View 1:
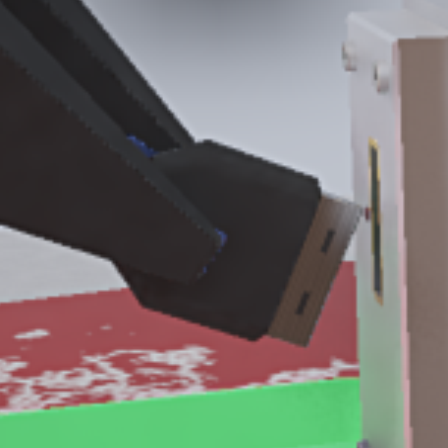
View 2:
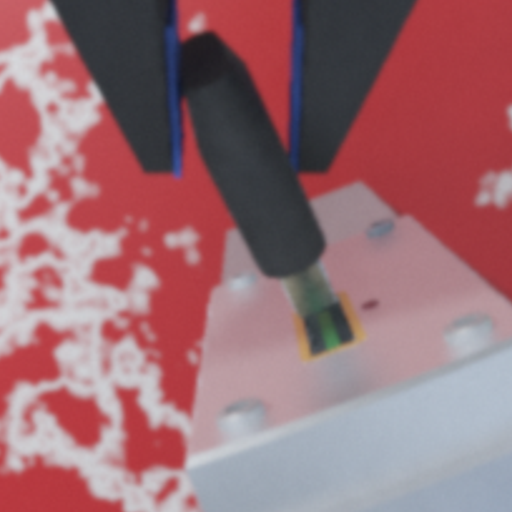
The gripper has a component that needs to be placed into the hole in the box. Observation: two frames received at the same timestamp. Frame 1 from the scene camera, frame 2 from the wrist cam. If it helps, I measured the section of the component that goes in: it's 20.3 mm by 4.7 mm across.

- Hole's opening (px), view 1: (376, 221)
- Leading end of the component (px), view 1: (331, 275)
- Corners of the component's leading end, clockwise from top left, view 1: (355, 201), (364, 208), (307, 349), (299, 340)
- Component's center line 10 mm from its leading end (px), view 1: (262, 252)
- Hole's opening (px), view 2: (325, 323)
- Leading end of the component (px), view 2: (300, 260)
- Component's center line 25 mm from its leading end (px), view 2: (213, 84)
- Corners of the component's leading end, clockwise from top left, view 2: (266, 224), (300, 209), (339, 302), (299, 320)
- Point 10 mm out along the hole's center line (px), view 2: (294, 241)
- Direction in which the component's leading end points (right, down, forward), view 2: [0.39, 0.82, 0.42]
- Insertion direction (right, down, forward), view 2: [0.35, 0.94, 0.01]
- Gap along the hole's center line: 6 mm
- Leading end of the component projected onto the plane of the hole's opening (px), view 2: (318, 309)
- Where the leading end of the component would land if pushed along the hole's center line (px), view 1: (378, 271)

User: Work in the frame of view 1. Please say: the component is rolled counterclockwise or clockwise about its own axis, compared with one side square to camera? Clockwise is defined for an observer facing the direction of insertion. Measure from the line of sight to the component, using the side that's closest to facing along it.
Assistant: Clockwise

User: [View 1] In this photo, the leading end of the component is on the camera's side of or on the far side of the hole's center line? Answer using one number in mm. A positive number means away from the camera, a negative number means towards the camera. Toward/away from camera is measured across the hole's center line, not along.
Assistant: 1

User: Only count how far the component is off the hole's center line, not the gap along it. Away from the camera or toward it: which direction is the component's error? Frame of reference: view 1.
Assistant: Away from the camera.

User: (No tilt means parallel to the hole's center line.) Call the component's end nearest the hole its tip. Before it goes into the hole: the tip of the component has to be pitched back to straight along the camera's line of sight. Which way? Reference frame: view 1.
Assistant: Toward the lens

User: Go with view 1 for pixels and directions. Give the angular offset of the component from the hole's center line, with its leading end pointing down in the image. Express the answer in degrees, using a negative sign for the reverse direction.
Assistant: 23

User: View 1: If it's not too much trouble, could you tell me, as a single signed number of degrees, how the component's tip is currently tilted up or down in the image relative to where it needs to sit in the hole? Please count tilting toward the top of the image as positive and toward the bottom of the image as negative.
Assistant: -23°
